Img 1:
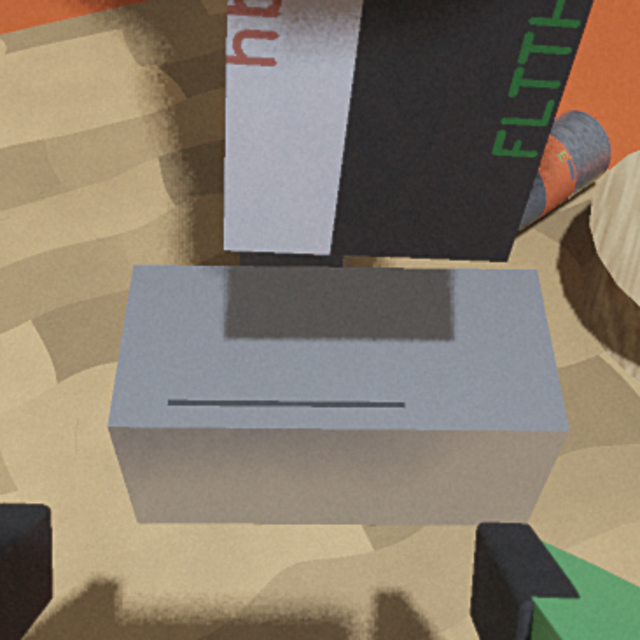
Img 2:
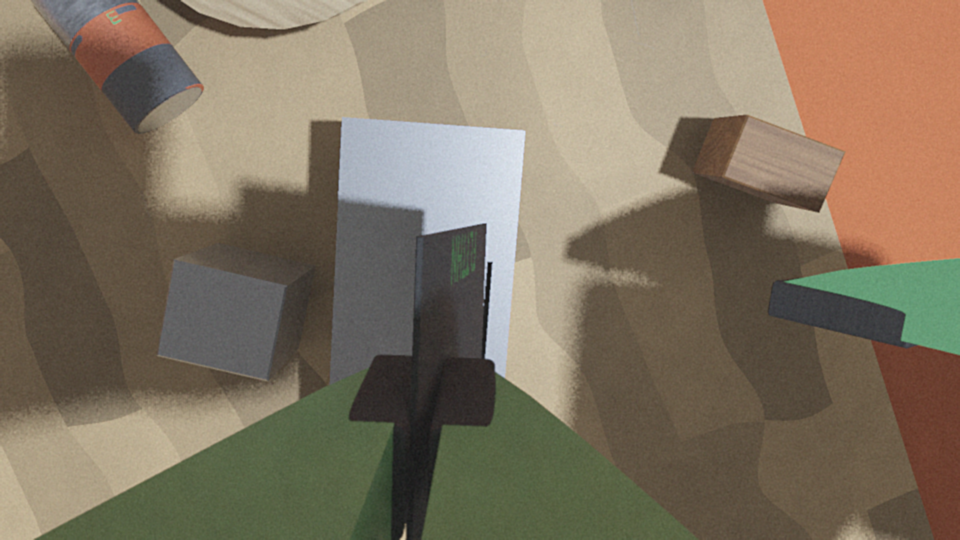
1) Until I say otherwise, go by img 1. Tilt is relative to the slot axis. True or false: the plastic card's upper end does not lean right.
false
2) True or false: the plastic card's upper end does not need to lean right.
true
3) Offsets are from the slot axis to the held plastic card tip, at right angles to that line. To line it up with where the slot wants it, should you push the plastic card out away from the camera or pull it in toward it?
Pull in
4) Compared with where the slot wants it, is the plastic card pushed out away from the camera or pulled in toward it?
Pushed out
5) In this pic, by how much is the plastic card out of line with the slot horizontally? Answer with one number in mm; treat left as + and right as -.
-15.6 mm
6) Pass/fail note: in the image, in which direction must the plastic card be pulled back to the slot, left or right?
Left
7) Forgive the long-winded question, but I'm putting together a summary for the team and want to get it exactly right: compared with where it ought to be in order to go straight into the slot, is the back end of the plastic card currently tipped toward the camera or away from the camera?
Away
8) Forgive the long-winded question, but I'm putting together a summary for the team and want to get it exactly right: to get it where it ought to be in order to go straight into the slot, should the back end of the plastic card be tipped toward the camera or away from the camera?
Toward
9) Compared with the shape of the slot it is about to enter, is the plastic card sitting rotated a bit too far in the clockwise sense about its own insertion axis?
No
